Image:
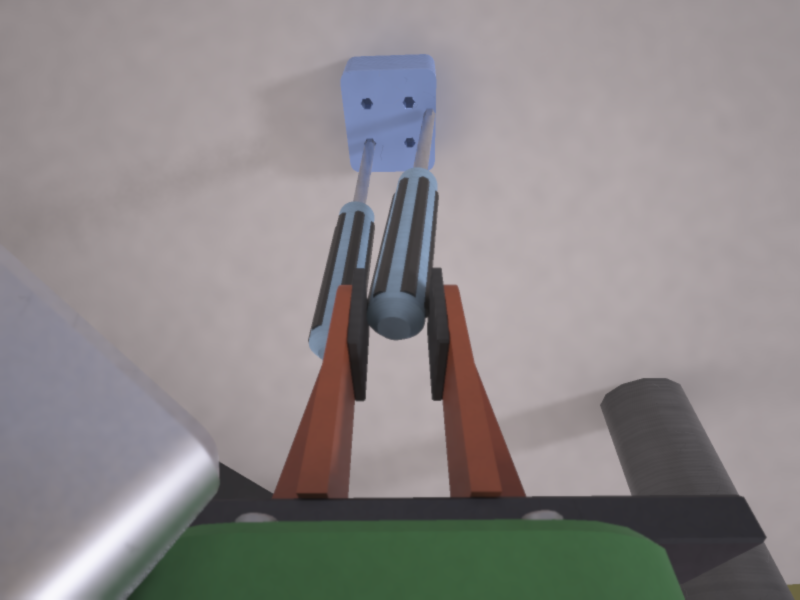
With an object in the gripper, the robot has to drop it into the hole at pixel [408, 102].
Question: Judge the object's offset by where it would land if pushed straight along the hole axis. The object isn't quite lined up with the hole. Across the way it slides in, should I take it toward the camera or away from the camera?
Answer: toward
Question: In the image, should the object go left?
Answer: Yes
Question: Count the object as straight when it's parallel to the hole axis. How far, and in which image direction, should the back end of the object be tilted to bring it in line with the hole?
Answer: 5° to the right
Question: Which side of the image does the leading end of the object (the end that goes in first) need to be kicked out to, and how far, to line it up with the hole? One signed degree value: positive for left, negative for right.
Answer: 5°
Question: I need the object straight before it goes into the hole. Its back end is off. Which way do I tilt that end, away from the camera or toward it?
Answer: Away from the camera.
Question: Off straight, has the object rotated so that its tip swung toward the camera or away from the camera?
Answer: Away from the camera
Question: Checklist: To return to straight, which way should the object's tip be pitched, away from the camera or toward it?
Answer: The tip should be pitched 2° toward the camera.
